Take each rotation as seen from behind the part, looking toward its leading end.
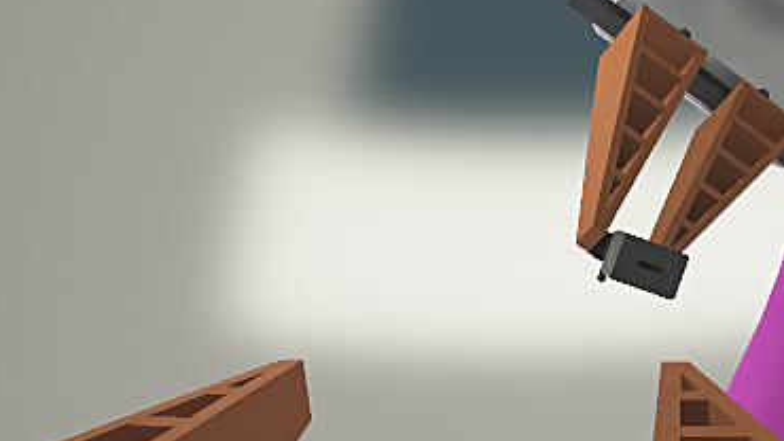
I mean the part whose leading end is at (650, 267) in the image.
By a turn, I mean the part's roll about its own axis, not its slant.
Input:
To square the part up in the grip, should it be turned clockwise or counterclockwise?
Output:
Counterclockwise
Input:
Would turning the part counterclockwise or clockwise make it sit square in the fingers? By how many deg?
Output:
15.1 degrees counterclockwise
